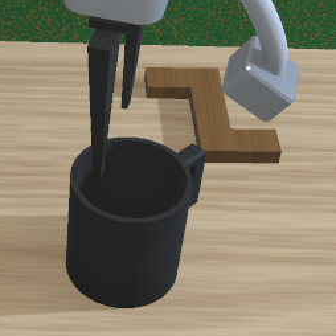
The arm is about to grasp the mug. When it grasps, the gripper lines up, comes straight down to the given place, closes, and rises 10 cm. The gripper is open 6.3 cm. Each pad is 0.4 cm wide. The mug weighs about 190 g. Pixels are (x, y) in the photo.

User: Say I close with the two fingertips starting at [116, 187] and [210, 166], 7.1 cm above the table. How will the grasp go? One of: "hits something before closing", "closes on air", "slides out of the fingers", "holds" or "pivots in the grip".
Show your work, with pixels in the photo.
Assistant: Way in: clear.
The fingers overlap it by 0.9 cm from their tips.
Width at the pads: 0.3 cm
Once gripped, the pads press on it about 5° from head-on.
Weight: about 190 g
Center of mass: [132, 224], 2.9 cm horizontally from the middle of where it's gripped
The pads can hold that.
Answer: holds
